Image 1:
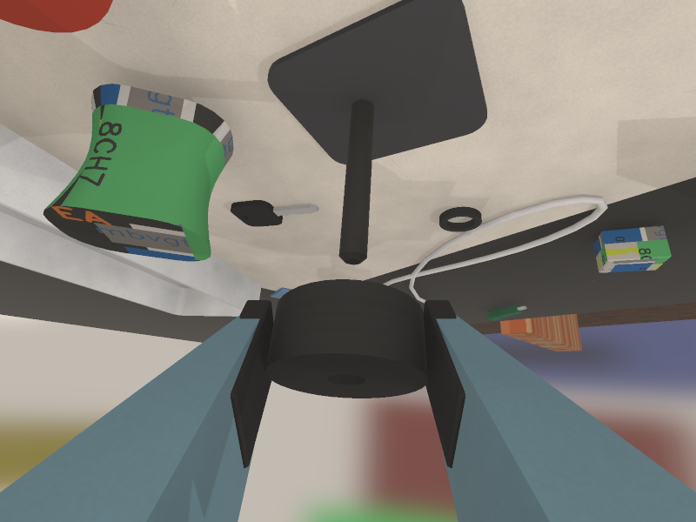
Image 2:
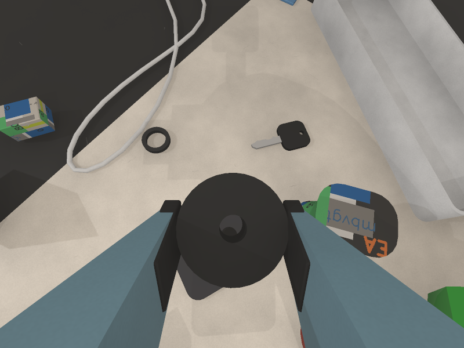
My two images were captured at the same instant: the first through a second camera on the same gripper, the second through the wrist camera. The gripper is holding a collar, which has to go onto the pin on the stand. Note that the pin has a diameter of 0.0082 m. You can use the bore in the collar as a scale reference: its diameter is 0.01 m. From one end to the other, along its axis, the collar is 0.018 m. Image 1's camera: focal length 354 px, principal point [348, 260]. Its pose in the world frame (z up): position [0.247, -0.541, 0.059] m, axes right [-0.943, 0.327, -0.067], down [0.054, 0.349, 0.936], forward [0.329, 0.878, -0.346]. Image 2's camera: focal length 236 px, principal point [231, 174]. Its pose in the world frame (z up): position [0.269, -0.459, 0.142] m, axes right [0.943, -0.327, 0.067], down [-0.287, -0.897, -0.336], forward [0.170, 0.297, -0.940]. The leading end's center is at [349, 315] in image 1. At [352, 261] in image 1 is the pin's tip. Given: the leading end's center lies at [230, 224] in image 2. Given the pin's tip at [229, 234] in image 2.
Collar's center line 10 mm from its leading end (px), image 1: [347, 349]
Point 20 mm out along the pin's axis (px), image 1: [348, 331]
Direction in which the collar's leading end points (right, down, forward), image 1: [0.05, -0.84, 0.55]
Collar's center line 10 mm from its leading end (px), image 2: [232, 226]
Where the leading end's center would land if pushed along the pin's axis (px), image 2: [229, 228]
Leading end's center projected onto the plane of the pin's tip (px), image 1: [353, 265]
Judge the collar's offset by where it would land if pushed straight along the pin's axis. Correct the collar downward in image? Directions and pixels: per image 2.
Yes
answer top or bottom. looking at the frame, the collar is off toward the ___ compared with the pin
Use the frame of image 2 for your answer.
top
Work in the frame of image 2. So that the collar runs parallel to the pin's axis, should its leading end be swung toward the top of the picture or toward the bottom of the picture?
Down
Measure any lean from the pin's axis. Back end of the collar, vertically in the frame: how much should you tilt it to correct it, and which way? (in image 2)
13°, up
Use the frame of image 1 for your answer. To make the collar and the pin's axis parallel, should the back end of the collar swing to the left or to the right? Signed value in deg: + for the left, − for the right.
+1
